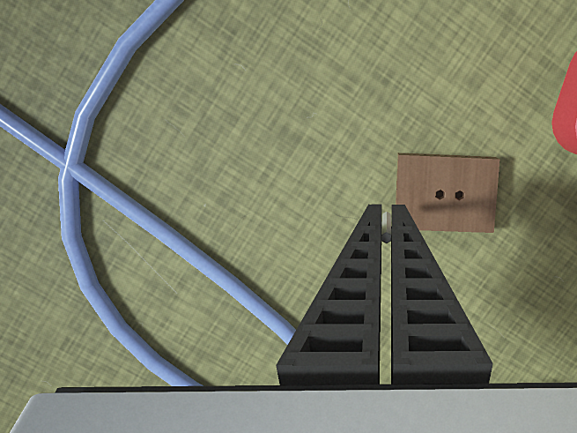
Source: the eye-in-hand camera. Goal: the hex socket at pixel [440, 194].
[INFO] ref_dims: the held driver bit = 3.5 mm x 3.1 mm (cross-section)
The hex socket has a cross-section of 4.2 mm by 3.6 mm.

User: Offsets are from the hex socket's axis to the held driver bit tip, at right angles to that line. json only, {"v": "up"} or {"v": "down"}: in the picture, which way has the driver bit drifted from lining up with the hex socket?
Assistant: {"v": "down"}

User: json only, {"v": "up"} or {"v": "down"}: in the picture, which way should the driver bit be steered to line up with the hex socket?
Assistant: {"v": "up"}

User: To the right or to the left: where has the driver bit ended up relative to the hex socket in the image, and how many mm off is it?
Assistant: To the left, 22 mm

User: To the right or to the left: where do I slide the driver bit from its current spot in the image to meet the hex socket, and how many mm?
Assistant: To the right, 22 mm

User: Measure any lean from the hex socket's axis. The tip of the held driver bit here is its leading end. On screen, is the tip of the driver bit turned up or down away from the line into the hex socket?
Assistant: down

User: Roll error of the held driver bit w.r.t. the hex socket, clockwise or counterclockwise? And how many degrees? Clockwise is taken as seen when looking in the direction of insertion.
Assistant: Unclear from this view: somewhere between 18 degrees clockwise and 10 degrees counterclockwise. A closer look or another angle would help.

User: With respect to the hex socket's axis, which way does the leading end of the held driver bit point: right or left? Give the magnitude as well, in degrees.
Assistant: 1 degree right
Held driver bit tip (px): (386, 215)
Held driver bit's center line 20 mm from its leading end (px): (386, 224)
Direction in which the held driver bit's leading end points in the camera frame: [-0.05, -0.10, 0.99]

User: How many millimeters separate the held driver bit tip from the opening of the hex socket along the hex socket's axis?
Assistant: Can't tell exactly from nearly end-on: roughly 10 to 33 mm. A look from the side would help.
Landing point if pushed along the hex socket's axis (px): (386, 207)
